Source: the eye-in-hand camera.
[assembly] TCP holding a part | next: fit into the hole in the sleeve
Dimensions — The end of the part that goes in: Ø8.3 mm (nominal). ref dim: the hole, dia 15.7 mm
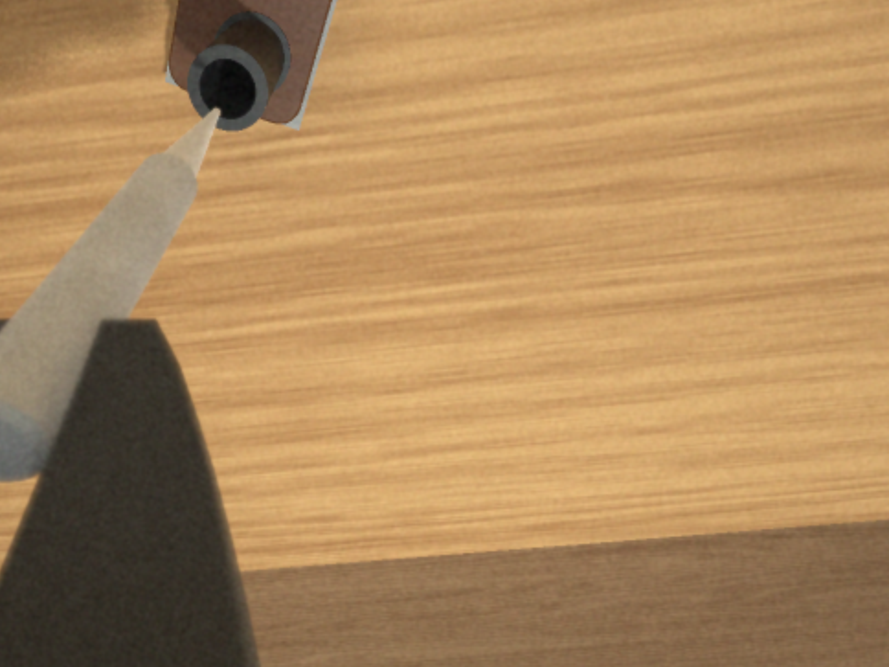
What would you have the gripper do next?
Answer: It's lined up and straight, so push it straight in.
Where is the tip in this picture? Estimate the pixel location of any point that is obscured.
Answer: (216, 111)
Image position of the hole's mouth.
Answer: (227, 89)
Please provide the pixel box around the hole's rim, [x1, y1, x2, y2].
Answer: [199, 58, 256, 119]
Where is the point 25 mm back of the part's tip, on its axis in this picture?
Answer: (196, 140)
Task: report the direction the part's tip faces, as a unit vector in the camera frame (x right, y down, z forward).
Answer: [0.00, -0.59, 0.81]
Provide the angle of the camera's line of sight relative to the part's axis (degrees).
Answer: 17.2
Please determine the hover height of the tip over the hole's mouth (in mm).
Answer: 26.5
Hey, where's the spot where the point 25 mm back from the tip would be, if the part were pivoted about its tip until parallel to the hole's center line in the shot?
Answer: (196, 140)
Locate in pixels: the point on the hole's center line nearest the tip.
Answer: (210, 113)
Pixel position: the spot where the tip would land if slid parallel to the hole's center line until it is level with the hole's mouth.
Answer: (233, 87)
